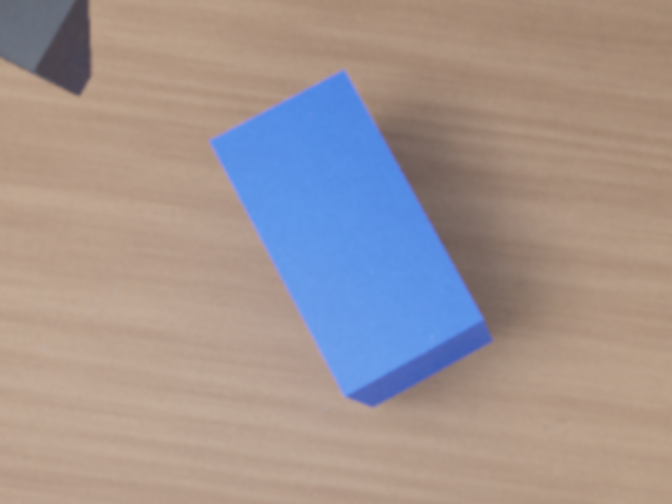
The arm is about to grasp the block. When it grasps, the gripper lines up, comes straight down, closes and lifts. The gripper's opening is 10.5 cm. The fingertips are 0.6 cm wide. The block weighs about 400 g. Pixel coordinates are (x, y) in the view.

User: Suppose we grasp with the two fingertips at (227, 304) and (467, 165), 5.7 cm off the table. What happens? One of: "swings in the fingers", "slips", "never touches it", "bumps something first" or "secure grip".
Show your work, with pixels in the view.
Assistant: Way in: clear.
The fingers overlap it by 1.2 cm from their tips.
Width at the pads: 5.7 cm
Once gripped, the pads press on it head-on.
Weight: about 400 g
Center of mass: (359, 246), 0.1 cm horizontally from the middle of where it's gripped
The pads can hold that.
Answer: secure grip
